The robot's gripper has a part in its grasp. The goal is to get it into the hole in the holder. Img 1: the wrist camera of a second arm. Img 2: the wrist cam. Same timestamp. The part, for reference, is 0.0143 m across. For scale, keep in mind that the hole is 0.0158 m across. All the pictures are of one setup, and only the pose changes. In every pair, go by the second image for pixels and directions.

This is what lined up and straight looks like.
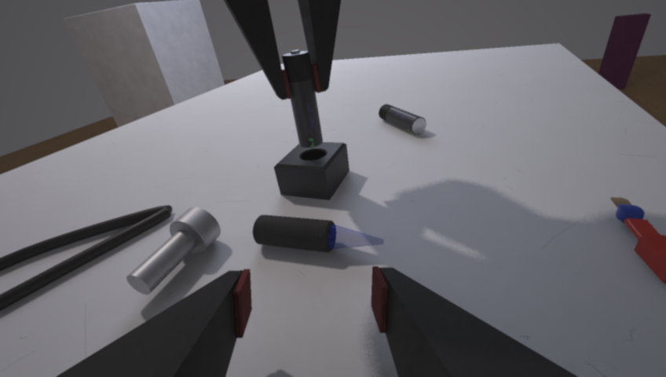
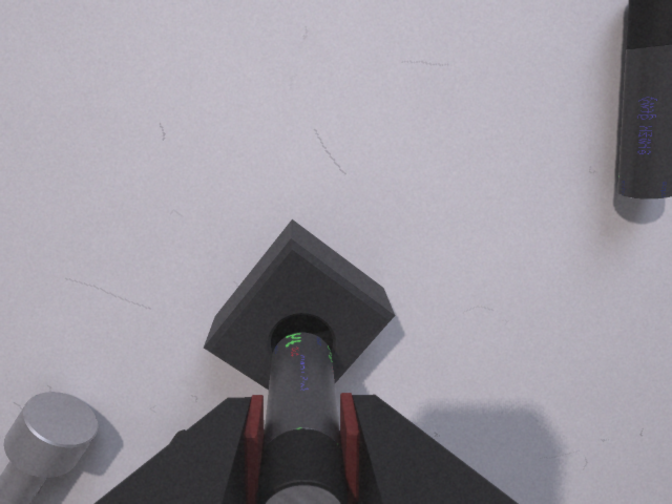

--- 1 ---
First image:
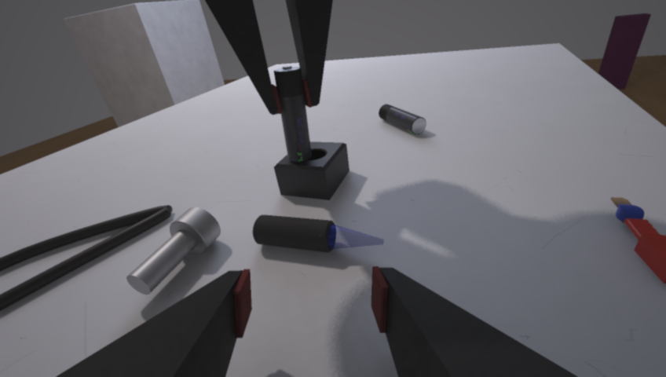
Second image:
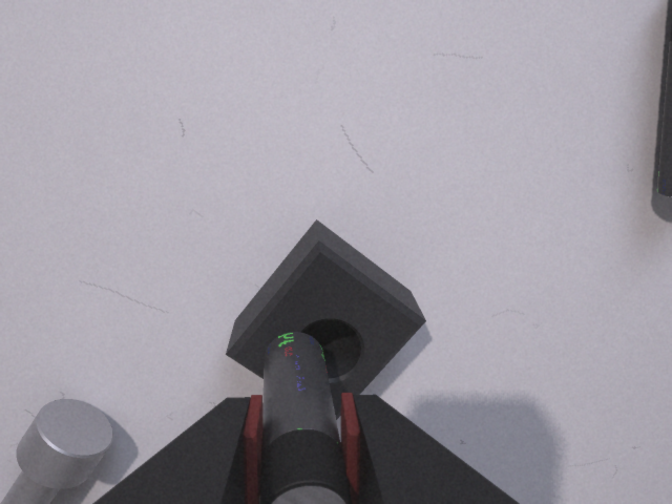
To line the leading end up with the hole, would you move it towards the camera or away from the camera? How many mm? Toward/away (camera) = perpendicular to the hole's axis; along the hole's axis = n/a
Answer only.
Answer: towards, 0.9 mm
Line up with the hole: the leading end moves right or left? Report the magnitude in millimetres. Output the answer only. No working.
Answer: right, 8.4 mm
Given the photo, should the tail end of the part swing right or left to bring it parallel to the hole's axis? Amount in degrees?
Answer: left, 3 degrees
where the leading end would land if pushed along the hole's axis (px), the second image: x=294, y=356
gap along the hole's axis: 0.8 mm

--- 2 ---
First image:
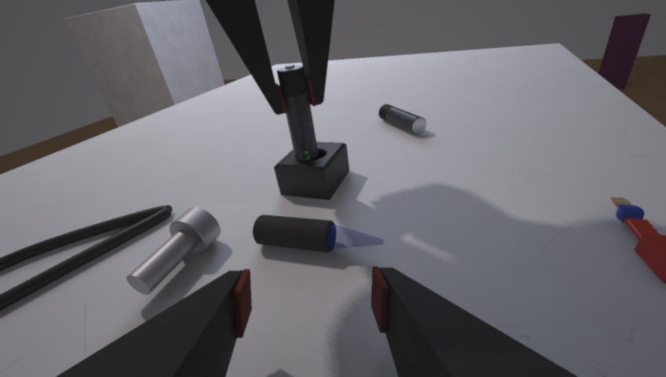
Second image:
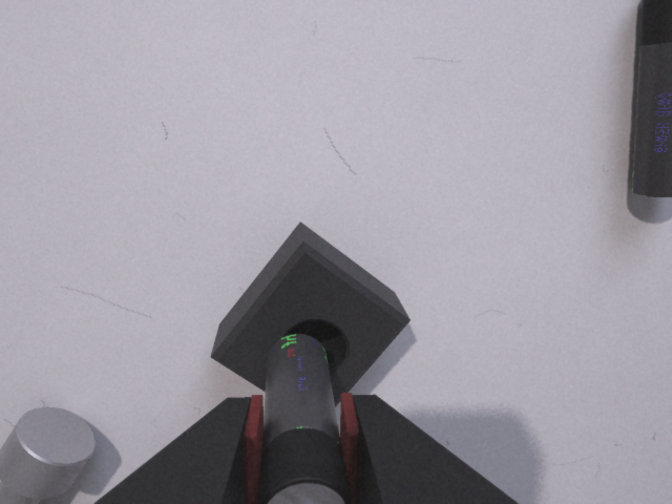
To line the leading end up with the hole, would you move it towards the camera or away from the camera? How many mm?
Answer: towards, 1.2 mm
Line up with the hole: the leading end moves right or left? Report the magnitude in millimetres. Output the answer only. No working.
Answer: right, 4.3 mm
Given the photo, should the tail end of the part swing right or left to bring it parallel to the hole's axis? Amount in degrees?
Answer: 0 degrees
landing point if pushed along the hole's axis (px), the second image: x=297, y=358
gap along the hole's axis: 1.0 mm
